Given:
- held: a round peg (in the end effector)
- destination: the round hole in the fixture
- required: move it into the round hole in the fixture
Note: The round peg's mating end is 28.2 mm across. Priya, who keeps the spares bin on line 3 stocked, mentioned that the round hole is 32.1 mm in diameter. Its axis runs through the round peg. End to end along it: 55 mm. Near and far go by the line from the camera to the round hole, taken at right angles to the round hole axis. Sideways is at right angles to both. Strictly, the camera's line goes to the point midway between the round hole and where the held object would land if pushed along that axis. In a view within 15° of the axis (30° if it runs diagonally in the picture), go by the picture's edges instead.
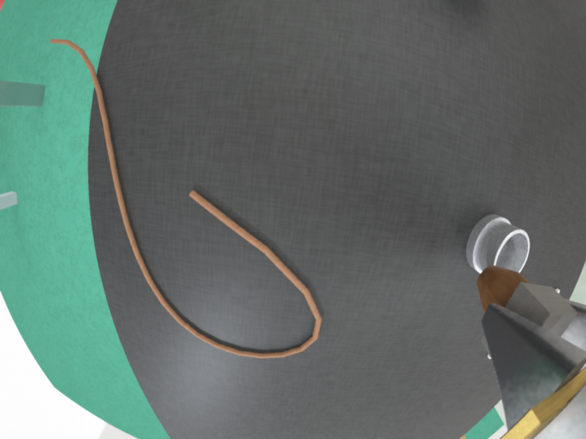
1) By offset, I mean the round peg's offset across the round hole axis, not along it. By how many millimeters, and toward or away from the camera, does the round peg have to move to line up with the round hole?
16.5 mm away from the camera.
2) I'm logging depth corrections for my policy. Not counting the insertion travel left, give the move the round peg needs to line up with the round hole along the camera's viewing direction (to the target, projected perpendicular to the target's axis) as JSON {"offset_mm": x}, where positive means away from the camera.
{"offset_mm": 16.5}
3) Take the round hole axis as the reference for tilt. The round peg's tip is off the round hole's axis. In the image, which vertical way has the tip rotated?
Up
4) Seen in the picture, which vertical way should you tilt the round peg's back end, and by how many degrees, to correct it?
Up, 6°
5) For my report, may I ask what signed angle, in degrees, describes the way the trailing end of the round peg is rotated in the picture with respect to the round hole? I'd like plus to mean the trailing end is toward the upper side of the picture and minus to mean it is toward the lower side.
-6°
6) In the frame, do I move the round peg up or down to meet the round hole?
up
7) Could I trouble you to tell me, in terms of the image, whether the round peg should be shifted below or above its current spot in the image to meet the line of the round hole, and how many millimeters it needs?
Above, 17.7 mm
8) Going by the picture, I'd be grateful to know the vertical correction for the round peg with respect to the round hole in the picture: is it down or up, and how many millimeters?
Up, 17.7 mm
